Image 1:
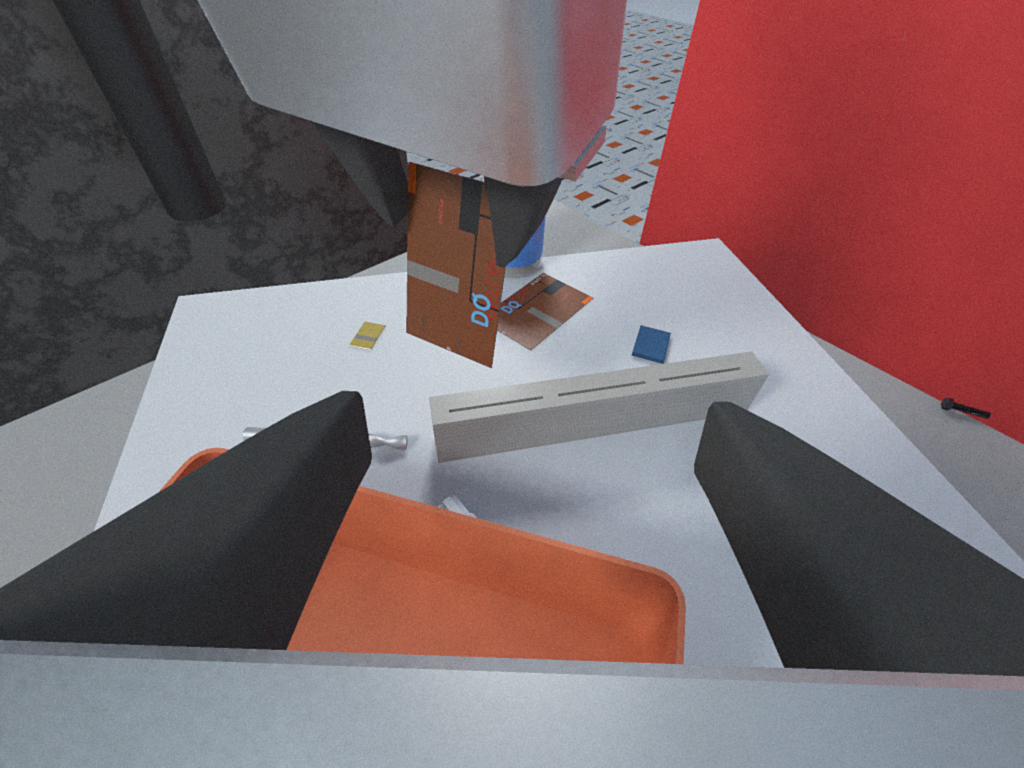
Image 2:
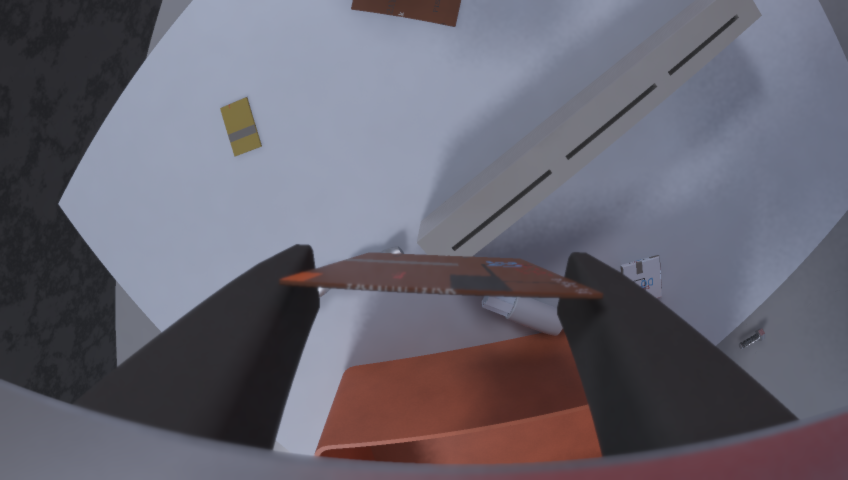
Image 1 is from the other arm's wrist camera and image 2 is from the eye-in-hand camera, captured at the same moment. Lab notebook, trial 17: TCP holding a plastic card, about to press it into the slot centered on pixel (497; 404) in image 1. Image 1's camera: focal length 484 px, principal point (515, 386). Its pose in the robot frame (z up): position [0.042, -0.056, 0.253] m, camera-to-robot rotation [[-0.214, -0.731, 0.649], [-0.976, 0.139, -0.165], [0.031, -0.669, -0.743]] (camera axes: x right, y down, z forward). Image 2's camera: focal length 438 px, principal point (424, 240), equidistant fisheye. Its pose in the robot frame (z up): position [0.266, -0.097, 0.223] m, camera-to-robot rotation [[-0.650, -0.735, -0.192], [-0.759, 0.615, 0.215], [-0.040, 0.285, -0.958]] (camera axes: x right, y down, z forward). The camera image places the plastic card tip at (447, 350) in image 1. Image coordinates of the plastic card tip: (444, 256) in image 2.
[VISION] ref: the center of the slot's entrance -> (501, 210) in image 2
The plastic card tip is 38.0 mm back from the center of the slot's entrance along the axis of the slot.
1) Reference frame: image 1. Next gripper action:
Tilt the plastic card's rear end 7° left and 13° closer to the camera, pivoting on its tip. Twist it 42° counterclockwise, as seen from its rear end. Shift the plastic card 25.5 mm right and 6.7 mm closer to the camera. Then guide it straight in.
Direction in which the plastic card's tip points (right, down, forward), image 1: [-0.14, 0.82, 0.56]
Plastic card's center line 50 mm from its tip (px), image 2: (443, 270)
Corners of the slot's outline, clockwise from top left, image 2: (451, 247), (549, 169), (552, 173), (454, 251)
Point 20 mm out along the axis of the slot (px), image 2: (508, 221)
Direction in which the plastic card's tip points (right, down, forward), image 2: [0.06, -0.03, 1.00]
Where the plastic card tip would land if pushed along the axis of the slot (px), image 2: (444, 228)
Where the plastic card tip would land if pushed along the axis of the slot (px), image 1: (452, 397)
